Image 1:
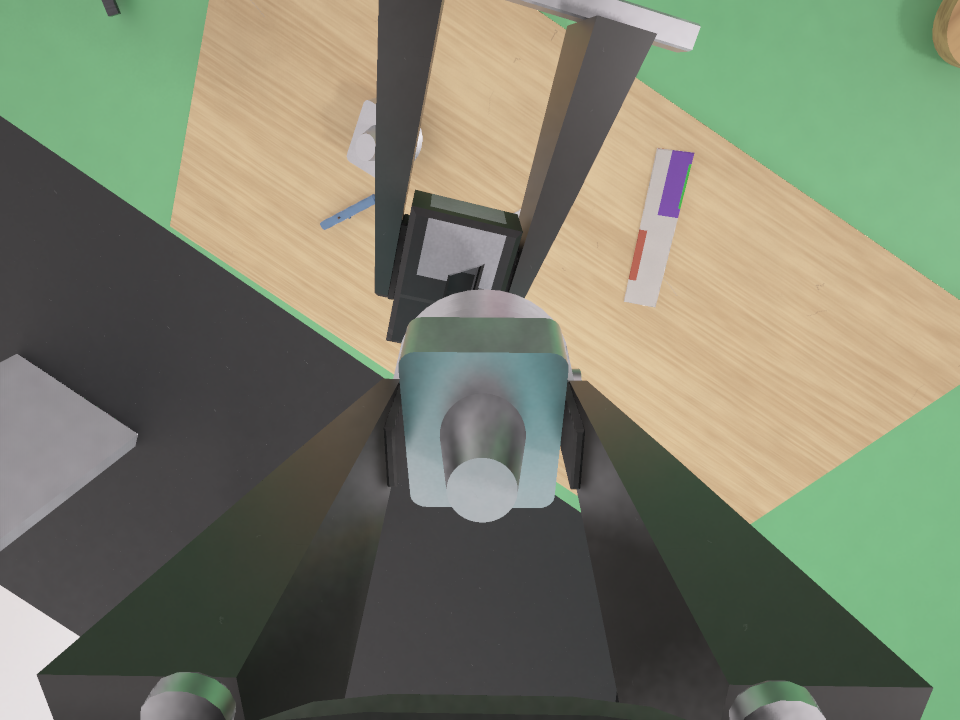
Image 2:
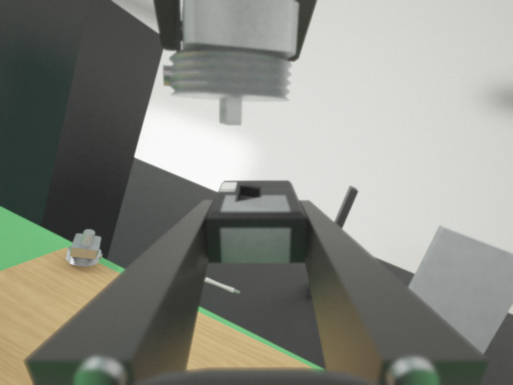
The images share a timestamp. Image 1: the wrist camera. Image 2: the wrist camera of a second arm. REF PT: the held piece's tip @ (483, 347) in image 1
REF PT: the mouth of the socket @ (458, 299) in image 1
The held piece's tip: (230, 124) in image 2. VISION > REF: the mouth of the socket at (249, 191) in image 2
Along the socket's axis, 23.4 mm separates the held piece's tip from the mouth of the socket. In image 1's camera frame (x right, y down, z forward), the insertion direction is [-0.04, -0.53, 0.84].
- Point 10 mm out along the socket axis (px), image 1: (458, 317)
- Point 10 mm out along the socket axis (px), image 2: (248, 163)
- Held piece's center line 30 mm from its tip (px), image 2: (232, 24)
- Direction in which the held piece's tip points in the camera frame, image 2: [-0.04, 0.97, 0.25]
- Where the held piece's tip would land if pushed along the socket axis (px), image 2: (232, 191)
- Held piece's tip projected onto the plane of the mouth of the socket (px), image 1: (480, 303)
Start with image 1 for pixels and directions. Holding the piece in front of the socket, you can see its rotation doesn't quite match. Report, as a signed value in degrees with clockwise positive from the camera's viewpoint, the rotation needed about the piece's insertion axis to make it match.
+14 degrees
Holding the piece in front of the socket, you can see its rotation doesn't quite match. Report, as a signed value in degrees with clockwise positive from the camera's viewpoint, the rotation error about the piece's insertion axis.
-14 degrees
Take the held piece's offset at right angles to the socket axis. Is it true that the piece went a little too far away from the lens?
Yes
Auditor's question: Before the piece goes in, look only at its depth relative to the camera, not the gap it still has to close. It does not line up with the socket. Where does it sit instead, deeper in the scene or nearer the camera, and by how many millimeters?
Deeper in the scene, 1.3 mm
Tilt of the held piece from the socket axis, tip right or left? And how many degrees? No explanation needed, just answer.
Right, 3 degrees
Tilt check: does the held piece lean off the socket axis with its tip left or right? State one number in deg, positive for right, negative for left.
3
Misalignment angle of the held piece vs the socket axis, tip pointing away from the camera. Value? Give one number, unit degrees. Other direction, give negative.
-2
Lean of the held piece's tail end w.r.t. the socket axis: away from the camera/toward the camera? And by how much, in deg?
Away, 2 degrees
